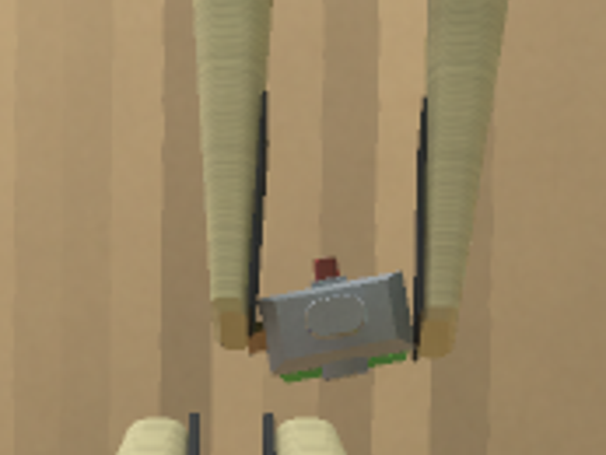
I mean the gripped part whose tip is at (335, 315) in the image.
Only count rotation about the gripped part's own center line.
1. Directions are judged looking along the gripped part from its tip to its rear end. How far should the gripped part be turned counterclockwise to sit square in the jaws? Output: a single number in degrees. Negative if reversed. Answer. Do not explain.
-13.1

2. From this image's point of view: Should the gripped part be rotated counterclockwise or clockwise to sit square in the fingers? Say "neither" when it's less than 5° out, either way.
clockwise

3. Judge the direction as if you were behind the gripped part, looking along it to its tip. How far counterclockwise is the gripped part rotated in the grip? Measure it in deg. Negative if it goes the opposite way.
-13.1
